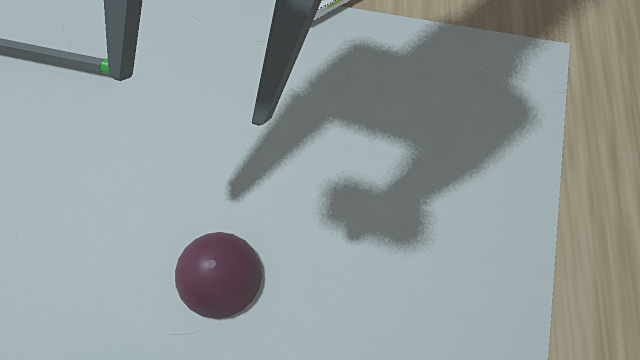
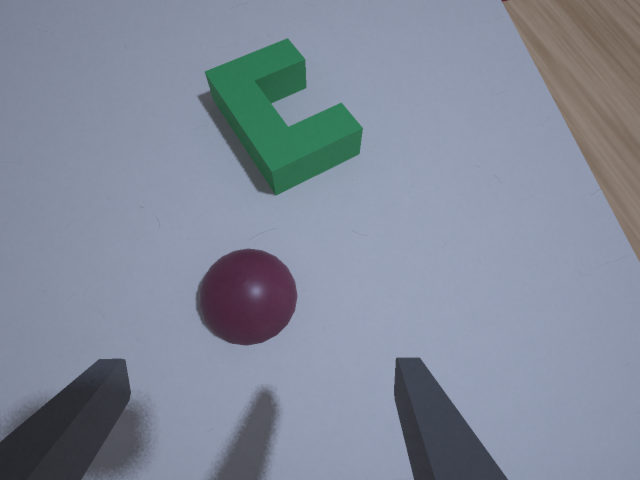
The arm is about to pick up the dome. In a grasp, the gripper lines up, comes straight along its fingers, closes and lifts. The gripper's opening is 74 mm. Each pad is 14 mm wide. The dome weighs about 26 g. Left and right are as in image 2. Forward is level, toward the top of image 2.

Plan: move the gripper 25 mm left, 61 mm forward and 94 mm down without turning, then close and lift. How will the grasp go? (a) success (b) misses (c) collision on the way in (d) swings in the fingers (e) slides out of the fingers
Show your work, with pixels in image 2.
Open fingertips: (176, 287) and (313, 286)
Their height above the table: 15 mm
Way in: clear.
The fingers overlap it by 17 mm from their tips.
Width at the pads: 49 mm
Once gripped, the pads press on it about 25° from head-on.
Weight: about 26 g
Center of mass: (246, 290)
The pads can hold that.
Answer: a
